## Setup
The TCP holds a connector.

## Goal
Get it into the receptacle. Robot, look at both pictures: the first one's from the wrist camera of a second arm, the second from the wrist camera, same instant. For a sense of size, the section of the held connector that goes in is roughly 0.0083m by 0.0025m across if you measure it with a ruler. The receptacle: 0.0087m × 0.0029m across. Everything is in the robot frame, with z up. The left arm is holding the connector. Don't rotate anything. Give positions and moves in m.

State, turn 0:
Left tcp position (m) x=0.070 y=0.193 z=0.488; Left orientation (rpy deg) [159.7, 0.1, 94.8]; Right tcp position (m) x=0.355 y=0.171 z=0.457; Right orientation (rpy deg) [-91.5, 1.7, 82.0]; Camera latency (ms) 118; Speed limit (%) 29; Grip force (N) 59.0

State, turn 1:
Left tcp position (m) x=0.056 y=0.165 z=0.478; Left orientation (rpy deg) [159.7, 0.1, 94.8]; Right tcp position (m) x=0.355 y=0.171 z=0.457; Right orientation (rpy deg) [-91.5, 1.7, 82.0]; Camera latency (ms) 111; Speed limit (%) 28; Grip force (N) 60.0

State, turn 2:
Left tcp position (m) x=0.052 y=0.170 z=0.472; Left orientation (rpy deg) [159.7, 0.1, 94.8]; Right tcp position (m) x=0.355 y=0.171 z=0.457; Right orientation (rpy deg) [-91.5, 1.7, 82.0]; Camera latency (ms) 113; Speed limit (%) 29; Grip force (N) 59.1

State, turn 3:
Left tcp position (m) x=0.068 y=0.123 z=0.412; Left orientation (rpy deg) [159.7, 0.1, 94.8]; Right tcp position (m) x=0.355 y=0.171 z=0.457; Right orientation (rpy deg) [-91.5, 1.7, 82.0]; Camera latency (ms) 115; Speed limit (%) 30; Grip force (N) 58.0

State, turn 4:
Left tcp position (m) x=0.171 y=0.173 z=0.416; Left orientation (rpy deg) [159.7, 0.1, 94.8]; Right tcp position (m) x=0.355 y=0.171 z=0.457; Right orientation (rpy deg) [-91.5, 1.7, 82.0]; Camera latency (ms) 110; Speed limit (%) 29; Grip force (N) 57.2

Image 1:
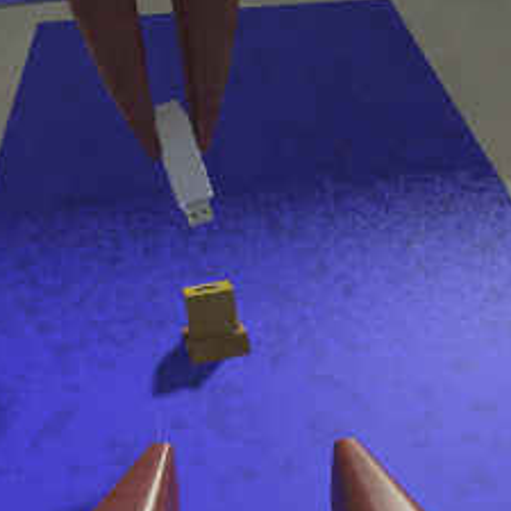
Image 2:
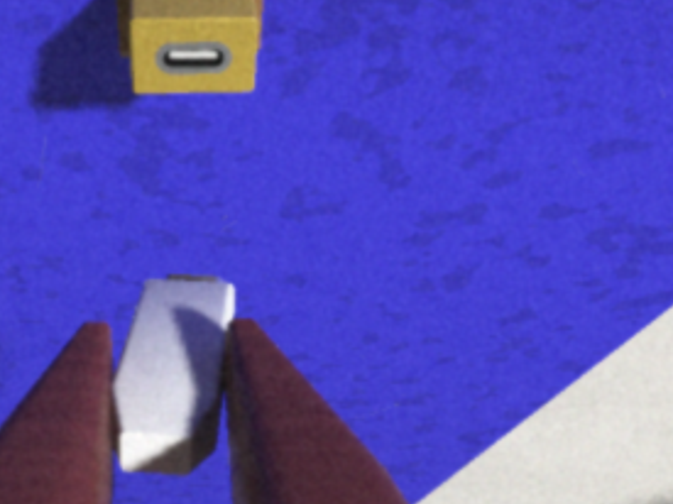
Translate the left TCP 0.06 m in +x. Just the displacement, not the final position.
x=0.060 y=0.000 z=0.000

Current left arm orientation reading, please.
[159.7, 0.1, 94.8]
